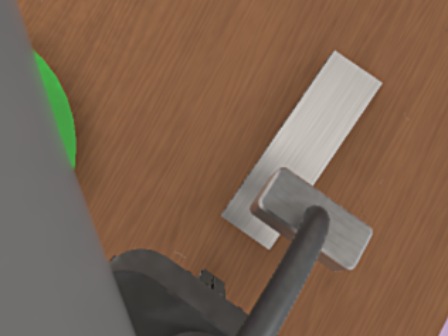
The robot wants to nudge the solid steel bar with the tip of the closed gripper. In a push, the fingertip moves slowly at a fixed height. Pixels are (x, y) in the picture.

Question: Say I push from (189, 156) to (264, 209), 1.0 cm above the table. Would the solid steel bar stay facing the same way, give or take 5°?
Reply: No.
